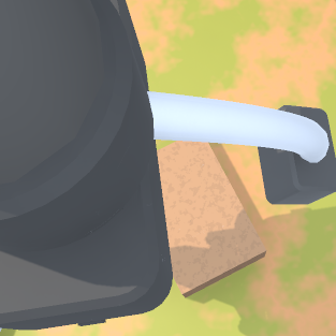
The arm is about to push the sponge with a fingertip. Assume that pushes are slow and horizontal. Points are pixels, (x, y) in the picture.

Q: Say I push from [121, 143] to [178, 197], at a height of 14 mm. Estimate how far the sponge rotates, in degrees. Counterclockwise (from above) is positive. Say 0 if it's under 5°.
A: 0
